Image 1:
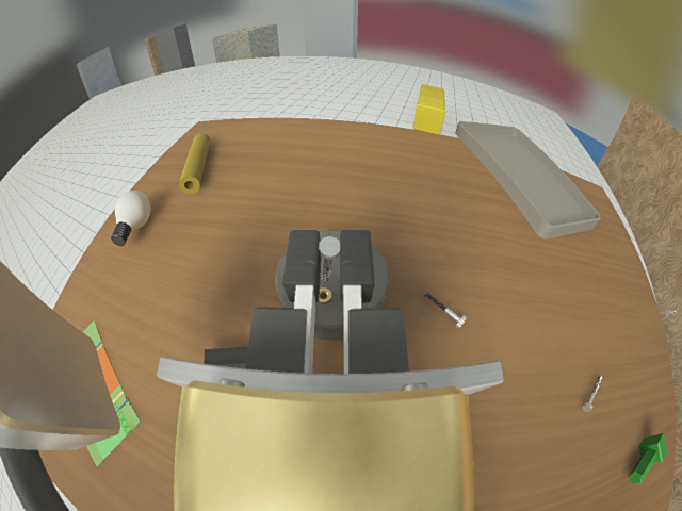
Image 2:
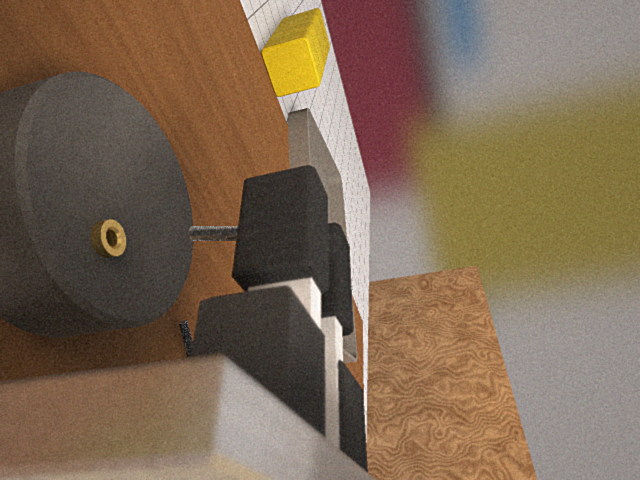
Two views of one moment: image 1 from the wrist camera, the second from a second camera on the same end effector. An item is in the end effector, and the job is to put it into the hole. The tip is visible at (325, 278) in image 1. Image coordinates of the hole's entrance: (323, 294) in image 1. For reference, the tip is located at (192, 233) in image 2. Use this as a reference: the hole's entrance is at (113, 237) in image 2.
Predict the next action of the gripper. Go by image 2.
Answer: Swing the item's rear end 10° up in the image, pivoting on its tip. Move the item 2.2 mm up in the image and 0.7 mm towards the camera. Then slide it straight in.
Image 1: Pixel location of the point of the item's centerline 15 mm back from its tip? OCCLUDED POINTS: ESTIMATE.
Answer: (327, 262)
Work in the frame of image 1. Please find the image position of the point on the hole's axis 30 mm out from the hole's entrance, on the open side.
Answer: (318, 257)
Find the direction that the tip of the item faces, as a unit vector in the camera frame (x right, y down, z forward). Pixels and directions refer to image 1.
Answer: [-0.10, 0.45, 0.89]
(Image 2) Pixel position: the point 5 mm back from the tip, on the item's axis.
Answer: (215, 233)
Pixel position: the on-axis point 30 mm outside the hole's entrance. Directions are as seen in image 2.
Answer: (249, 210)
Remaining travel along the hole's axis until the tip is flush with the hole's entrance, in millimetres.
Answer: 16.9 mm
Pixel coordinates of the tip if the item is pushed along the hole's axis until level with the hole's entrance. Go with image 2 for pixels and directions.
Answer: (118, 247)
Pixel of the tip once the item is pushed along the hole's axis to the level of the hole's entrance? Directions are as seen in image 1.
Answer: (327, 297)
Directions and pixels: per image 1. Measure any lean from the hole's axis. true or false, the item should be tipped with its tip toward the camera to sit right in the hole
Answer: true
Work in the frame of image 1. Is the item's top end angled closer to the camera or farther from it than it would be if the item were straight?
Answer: It's angled closer to the camera.
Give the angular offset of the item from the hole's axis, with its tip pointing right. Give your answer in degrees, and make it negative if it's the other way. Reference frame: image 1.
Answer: -4
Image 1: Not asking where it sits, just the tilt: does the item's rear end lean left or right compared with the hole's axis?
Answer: Right
